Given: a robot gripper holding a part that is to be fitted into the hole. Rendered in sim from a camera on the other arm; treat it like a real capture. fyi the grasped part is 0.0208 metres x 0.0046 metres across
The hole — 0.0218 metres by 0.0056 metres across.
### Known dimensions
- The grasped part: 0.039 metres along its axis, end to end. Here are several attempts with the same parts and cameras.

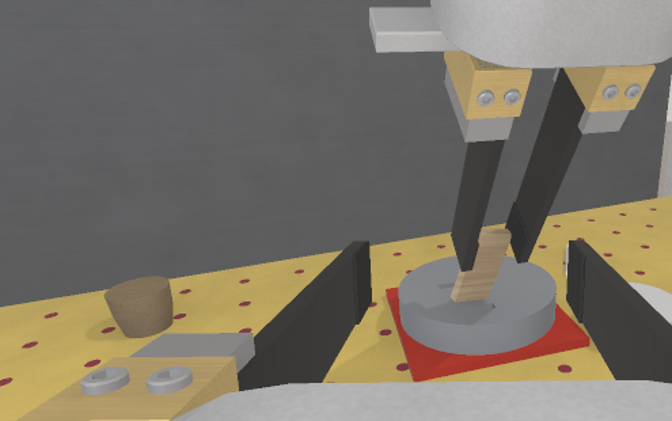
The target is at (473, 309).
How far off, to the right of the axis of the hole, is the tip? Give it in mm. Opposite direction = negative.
-2

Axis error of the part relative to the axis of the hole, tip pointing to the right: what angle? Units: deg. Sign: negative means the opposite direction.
-19

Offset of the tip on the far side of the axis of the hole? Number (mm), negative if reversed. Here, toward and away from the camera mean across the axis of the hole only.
4

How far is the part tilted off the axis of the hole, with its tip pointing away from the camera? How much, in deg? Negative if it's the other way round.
4

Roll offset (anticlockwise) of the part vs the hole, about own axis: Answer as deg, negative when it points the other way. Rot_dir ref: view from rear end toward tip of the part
18

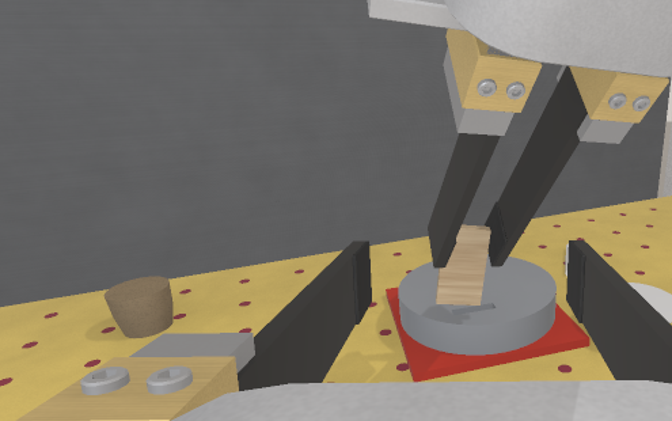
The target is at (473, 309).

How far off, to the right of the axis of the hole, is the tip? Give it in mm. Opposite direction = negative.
-8

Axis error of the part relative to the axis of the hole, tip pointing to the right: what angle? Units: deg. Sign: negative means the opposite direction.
-8

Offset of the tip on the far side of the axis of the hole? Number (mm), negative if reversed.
-9

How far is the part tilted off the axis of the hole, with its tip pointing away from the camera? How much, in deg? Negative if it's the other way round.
1

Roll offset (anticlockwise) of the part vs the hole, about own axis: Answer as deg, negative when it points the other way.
-10

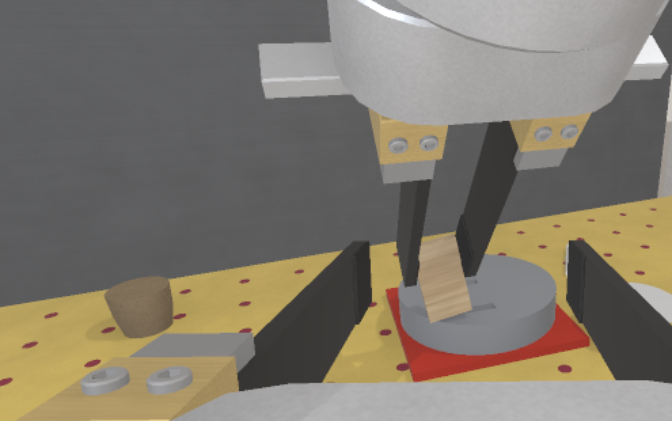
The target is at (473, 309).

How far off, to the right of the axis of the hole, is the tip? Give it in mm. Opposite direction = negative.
-11

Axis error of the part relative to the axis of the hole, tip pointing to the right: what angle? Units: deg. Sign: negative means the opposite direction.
10

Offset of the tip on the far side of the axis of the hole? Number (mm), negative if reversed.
-9

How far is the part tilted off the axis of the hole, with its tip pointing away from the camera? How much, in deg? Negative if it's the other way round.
0

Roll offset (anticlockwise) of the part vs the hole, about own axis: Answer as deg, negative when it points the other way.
-1

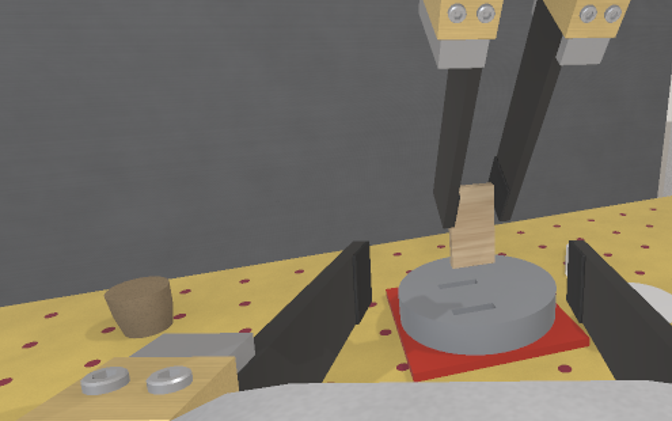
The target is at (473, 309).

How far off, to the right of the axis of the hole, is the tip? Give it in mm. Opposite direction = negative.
0

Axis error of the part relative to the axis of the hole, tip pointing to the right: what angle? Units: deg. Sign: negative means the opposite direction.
0

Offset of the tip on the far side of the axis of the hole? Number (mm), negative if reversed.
0

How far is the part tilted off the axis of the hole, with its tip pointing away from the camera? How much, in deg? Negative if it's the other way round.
0

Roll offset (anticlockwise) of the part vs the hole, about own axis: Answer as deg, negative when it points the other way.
0

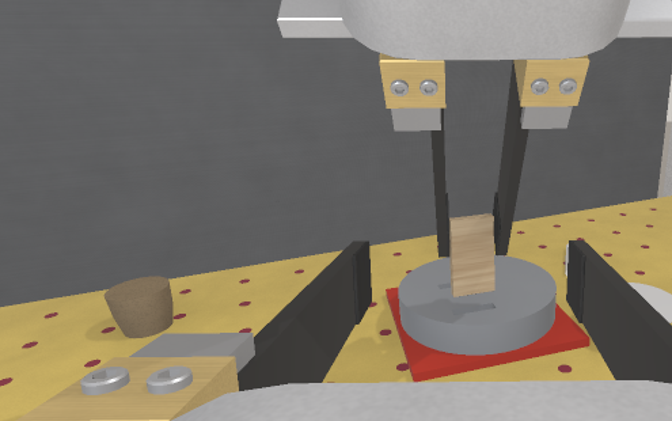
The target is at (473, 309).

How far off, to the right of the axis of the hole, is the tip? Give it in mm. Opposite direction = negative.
0

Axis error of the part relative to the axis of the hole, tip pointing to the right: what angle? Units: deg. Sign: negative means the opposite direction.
0

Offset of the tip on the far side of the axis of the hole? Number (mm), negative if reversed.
0

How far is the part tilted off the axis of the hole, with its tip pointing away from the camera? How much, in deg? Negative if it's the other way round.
0

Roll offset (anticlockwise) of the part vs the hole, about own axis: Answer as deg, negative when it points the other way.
0

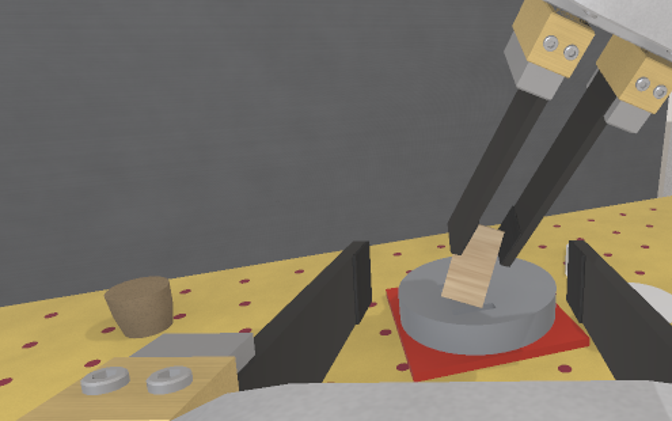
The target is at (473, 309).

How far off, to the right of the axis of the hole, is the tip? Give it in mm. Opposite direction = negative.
-6

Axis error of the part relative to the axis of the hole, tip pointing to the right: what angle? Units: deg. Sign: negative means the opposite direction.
-18

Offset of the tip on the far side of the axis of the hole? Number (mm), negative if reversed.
-1

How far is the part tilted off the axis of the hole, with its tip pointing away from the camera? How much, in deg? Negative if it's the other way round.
-16

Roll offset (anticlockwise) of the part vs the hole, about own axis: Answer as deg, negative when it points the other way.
-22

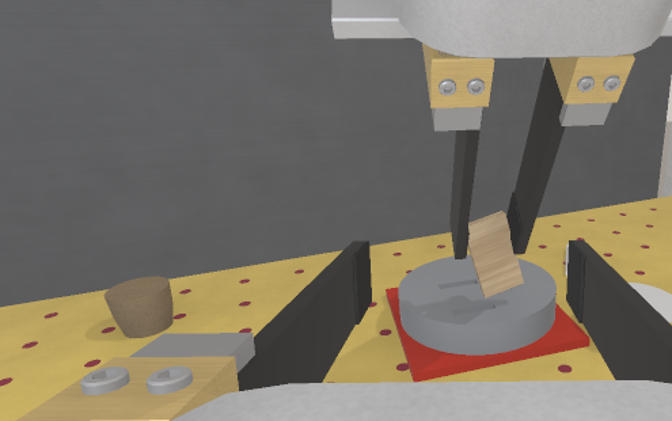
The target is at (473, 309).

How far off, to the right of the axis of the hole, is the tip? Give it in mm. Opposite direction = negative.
15

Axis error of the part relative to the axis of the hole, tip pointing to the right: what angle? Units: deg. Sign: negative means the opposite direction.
14

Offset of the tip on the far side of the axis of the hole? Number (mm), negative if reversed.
4

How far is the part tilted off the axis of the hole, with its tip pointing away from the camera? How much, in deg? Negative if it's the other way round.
3

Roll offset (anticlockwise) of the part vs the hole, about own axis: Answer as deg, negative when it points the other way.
-1

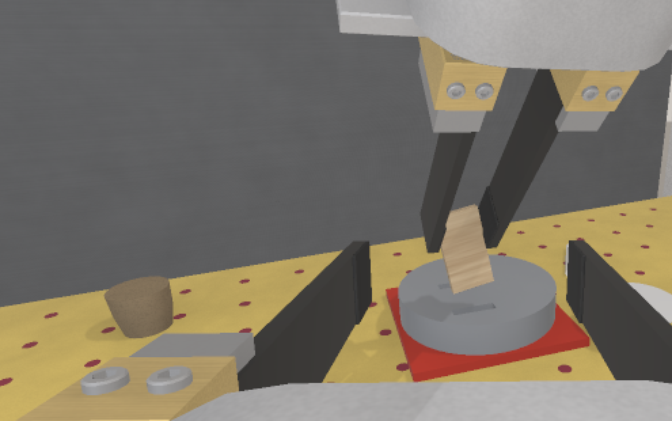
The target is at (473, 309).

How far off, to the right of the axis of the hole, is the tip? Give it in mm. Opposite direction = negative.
0

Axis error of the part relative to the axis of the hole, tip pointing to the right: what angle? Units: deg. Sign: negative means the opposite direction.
11

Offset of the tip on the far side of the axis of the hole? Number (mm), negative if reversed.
0

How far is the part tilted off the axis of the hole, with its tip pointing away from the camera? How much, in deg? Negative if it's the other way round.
-3

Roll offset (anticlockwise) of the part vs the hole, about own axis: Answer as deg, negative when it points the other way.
0
